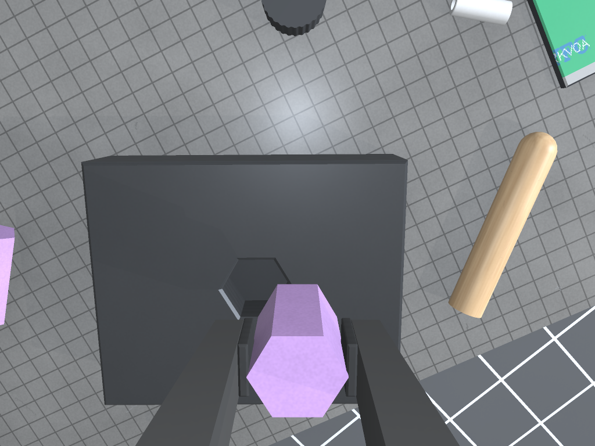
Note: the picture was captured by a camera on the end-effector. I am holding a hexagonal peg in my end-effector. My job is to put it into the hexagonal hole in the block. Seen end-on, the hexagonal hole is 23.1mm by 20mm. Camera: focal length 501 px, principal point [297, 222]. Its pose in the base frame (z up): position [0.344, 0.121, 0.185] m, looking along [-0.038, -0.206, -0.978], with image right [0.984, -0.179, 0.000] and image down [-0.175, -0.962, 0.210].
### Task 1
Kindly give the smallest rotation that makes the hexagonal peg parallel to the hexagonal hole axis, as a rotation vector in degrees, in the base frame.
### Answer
[0, 0, 0]
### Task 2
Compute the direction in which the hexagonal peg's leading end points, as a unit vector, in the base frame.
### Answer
[0.00, 0.00, -1.00]
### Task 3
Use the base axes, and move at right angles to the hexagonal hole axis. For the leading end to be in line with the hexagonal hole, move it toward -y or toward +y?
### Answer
+y
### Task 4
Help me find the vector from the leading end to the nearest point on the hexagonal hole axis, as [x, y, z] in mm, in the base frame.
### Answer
[-13.3, 2.7, 0.0]
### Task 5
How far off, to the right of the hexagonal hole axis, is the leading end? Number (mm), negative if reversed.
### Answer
14
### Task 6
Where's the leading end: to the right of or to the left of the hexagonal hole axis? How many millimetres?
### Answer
14 mm right
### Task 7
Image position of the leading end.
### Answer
[297, 316]
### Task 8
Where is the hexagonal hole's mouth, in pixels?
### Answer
[256, 289]
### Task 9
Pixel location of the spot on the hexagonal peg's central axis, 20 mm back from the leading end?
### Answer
[297, 348]
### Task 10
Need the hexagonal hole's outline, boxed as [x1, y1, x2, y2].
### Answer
[223, 260, 289, 318]
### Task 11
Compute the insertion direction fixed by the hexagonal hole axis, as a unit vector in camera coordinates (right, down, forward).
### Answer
[0.00, -0.21, 0.98]
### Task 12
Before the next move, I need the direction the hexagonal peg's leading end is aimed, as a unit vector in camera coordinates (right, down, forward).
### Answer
[0.00, -0.21, 0.98]
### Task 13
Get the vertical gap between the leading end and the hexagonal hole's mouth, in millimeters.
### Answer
22
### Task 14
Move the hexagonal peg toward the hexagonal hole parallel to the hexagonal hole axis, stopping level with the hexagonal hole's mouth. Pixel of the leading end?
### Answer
[297, 290]
